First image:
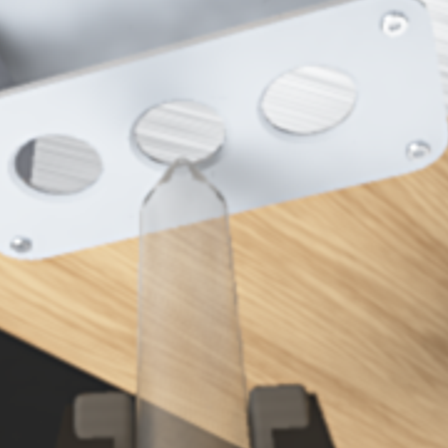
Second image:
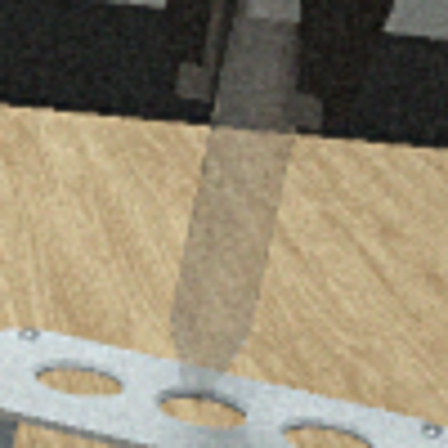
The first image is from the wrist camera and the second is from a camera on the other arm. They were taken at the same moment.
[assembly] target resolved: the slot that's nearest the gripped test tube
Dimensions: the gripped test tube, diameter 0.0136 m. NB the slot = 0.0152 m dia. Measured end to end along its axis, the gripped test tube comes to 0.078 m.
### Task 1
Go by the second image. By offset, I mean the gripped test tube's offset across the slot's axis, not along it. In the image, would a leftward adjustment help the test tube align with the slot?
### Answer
No
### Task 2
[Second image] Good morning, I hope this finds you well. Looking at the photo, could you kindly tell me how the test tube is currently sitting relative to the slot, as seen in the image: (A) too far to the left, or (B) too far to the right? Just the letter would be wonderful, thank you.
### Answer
A
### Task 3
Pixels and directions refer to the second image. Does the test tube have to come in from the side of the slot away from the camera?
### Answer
No
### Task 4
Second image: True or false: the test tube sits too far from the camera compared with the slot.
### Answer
False
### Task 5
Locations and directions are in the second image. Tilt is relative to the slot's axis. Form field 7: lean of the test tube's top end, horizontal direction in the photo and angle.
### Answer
Right, 3°
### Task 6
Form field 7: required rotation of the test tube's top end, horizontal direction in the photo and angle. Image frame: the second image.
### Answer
Left, 3°
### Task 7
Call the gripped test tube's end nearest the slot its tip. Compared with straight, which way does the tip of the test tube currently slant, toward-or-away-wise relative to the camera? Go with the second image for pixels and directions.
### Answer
Toward the camera
